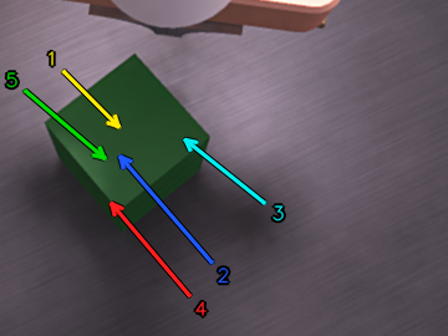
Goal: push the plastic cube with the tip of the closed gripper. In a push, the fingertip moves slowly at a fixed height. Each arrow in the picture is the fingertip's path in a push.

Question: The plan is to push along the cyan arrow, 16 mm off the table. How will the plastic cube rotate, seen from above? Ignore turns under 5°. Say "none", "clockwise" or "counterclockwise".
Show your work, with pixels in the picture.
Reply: The push goes from [264, 202] to [185, 140].
In the picture, it goes mostly left.
The center of mass is at [128, 147]. Projected to the push's height, it's at [128, 154].
The push's line passes above the center of mass.
Pushing left, above the center of mass, turns it counterclockwise.
Answer: counterclockwise
